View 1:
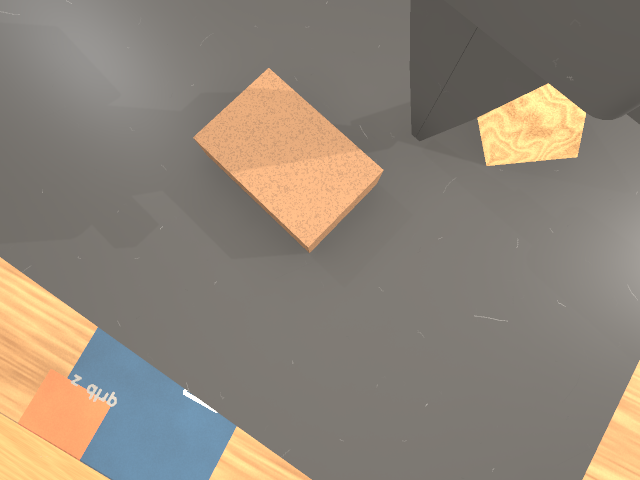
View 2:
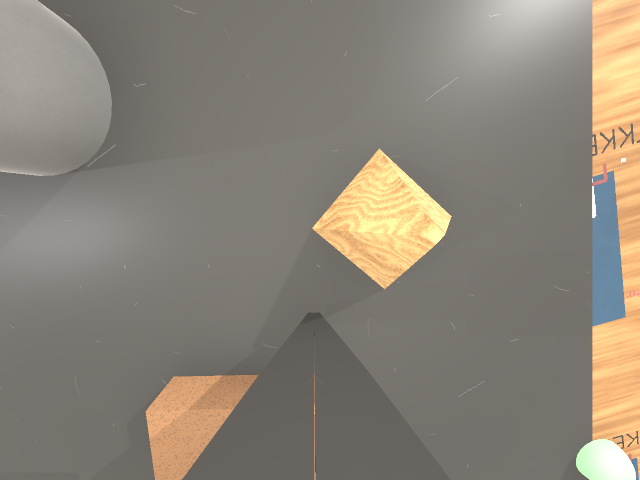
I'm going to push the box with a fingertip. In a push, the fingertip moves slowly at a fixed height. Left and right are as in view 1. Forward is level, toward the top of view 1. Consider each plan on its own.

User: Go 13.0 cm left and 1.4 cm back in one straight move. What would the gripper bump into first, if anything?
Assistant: The box

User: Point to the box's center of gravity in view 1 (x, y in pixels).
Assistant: (289, 161)

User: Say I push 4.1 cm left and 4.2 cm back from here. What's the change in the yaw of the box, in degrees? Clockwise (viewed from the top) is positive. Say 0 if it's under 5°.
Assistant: 21

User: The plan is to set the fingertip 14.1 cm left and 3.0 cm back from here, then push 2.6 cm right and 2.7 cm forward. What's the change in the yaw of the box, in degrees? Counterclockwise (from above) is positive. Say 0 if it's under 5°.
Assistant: -17

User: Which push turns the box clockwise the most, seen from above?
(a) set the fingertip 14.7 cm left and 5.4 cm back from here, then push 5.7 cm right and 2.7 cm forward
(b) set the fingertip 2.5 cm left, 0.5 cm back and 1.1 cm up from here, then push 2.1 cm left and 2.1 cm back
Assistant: (b)

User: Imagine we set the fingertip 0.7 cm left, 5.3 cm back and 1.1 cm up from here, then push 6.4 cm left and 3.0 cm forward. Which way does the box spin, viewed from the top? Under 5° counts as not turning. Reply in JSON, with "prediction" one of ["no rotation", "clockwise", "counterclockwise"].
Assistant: {"prediction": "no rotation"}

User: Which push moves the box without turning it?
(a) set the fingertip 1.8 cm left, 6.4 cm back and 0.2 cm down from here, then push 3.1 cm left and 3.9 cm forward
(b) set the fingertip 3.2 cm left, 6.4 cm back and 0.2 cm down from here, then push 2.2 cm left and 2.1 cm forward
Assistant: (b)

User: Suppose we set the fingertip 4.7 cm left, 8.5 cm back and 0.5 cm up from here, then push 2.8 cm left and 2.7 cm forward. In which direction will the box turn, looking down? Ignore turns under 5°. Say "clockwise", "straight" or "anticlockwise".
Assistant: clockwise

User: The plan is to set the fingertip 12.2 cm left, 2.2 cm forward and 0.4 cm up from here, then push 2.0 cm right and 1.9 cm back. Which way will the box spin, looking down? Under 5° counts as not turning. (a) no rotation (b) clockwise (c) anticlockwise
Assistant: a
